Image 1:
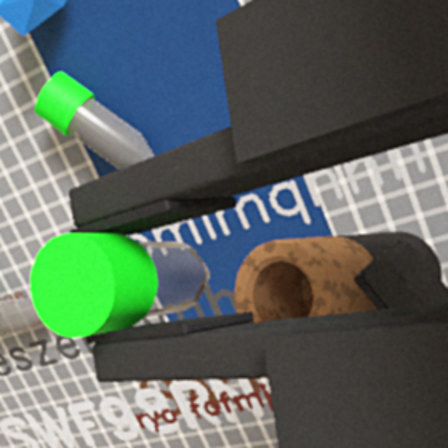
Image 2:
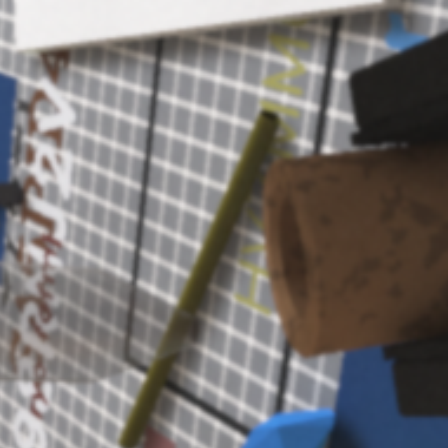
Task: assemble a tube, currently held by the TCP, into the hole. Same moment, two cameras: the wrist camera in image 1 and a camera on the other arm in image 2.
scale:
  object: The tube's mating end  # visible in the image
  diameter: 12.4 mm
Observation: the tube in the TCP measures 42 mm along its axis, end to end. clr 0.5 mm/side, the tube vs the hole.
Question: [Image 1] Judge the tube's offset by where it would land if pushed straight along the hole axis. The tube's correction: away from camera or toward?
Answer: Toward the camera.
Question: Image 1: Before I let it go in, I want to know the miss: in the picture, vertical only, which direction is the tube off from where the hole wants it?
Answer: Up
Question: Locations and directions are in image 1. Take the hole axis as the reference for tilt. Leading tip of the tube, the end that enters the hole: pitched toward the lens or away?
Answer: Away
